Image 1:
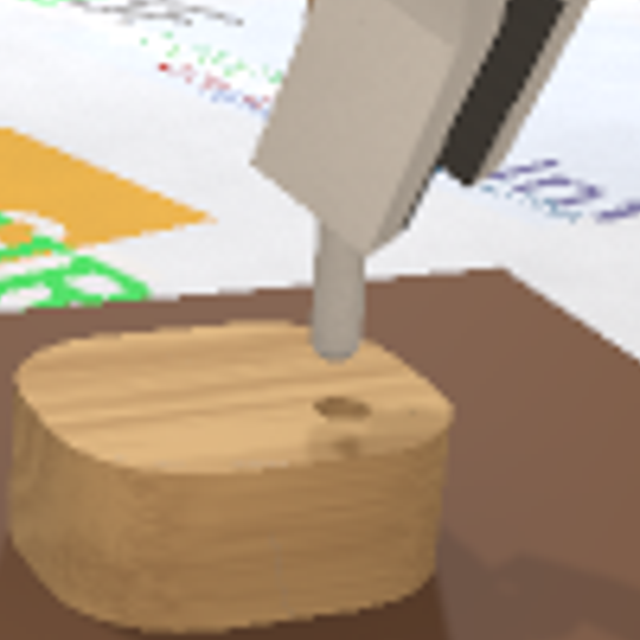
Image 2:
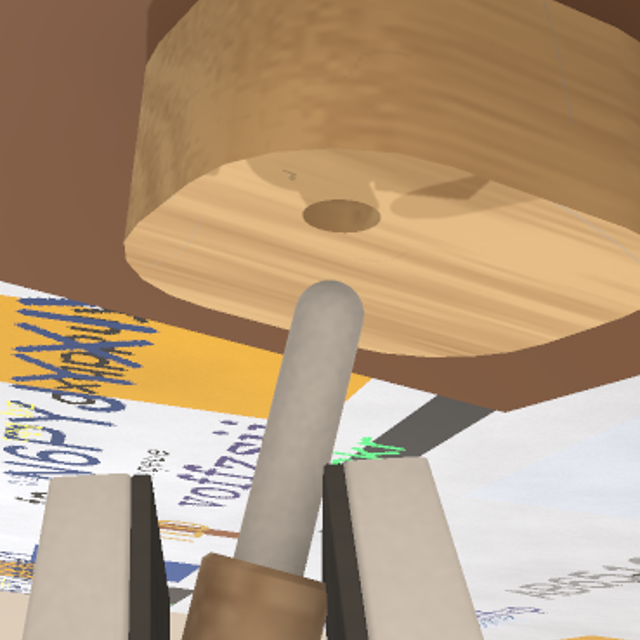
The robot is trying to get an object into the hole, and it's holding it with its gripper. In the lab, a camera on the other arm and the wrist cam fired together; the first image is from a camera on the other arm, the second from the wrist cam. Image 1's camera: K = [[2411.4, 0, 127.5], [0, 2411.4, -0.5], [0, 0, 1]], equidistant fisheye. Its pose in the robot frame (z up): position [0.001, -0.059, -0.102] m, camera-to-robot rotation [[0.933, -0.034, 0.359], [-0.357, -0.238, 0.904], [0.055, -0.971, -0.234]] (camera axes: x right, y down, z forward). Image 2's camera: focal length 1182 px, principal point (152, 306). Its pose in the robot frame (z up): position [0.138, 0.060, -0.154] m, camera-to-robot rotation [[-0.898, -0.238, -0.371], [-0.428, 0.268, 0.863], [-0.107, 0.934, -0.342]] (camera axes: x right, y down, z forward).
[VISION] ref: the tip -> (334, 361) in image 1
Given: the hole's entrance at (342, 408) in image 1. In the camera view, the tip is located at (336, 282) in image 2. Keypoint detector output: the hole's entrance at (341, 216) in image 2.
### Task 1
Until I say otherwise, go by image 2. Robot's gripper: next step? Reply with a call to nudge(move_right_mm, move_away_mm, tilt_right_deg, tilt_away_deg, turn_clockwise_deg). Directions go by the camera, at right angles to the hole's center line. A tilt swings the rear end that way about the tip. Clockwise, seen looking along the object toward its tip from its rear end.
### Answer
nudge(0.0, -1.3, 10, -8, 0)
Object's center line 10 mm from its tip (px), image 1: (340, 253)
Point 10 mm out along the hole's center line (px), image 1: (351, 308)
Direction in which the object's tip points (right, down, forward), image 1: [-0.05, 1.00, 0.02]
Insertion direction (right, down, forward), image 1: [-0.05, 0.97, 0.23]
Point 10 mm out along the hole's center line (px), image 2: (333, 353)
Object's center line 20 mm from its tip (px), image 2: (267, 568)
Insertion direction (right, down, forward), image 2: [0.11, -0.93, 0.34]
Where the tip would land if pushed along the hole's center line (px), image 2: (340, 224)
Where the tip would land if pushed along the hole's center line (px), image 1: (330, 404)
